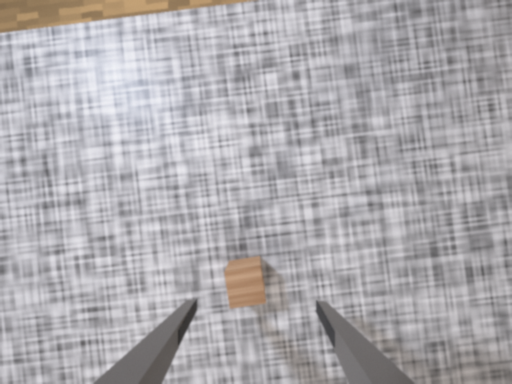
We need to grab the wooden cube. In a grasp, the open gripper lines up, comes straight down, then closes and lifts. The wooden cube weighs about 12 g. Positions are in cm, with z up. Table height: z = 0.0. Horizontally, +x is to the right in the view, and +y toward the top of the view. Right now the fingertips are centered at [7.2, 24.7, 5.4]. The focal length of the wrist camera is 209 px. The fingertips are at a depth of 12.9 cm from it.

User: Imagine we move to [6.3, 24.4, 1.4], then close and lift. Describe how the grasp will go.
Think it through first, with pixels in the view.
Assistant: Open fingertips: [200, 281] and [290, 282]
Their height above the table: 1.4 cm
Way in: clear.
The fingers overlap it by 1.4 cm from their tips.
Width at the pads: 2.8 cm
Once gripped, the pads press on it about 10° from head-on.
Weight: about 12 g
Center of mass: [246, 280], 0.2 cm horizontally from the middle of where it's gripped
The pads can hold that.
Answer: It's held firmly, and lifts cleanly.
